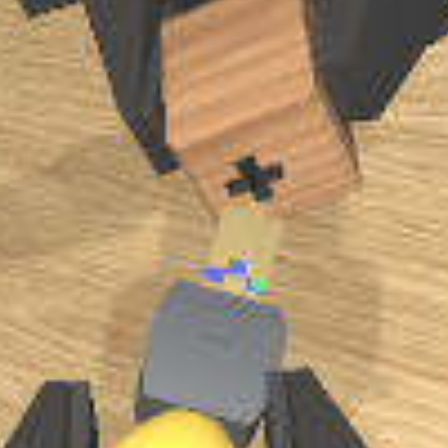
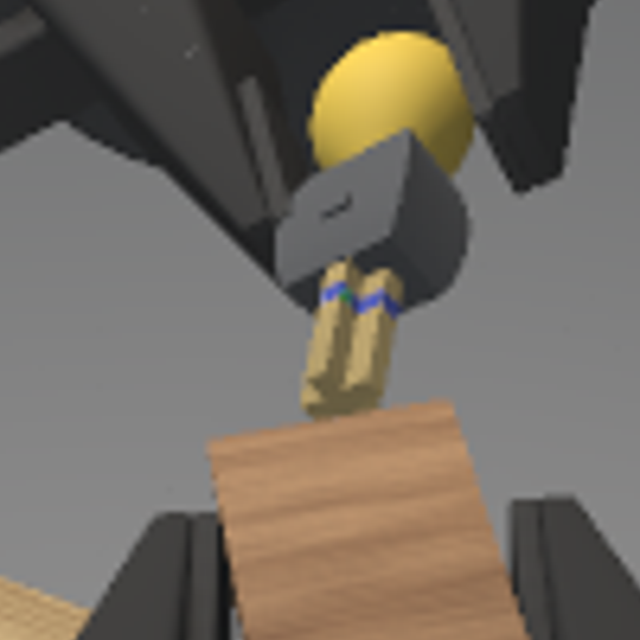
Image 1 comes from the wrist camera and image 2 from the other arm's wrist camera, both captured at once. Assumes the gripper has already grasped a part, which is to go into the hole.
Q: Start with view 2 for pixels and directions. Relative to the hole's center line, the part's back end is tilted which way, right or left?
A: right

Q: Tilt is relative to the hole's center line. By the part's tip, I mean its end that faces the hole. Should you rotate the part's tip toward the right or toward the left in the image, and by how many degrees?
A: Toward the right, 18.2°

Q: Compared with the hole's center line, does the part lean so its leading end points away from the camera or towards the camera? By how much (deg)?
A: towards, 3.6 degrees

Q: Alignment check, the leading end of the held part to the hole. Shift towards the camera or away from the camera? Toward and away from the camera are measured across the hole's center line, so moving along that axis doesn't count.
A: away

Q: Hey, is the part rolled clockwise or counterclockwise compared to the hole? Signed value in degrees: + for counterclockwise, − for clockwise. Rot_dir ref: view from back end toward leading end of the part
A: -34.0

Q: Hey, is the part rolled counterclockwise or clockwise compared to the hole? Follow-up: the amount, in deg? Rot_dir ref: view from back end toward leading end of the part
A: clockwise, 34.0 degrees
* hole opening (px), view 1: x=254, y=179
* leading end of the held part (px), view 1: x=252, y=218
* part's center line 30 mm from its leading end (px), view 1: x=193, y=423
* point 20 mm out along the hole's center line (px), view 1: x=266, y=291
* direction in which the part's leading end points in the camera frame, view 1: [0.23, -0.86, 0.46]
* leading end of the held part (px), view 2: x=341, y=402
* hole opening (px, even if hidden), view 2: x=357, y=486
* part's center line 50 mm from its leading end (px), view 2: x=404, y=65
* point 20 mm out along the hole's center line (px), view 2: x=314, y=326
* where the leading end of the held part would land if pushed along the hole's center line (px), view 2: x=360, y=474
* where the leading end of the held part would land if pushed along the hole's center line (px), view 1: x=248, y=172
